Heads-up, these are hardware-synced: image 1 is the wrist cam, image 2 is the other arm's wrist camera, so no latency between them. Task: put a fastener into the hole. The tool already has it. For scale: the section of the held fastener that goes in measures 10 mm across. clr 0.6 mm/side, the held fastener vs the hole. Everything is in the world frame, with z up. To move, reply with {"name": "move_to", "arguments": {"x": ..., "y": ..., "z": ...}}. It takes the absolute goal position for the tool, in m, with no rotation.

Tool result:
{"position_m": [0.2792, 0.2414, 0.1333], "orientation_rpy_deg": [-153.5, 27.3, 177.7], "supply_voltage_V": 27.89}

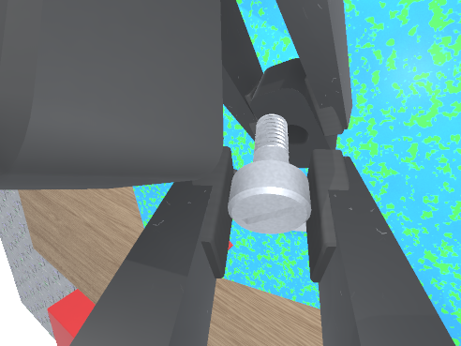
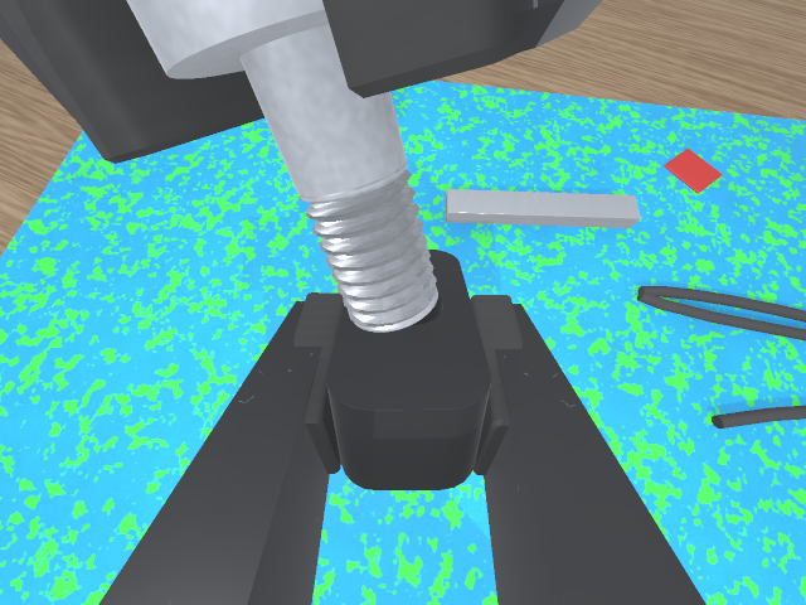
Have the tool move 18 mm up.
{"name": "move_to", "arguments": {"x": 0.2792, "y": 0.2414, "z": 0.1513}}
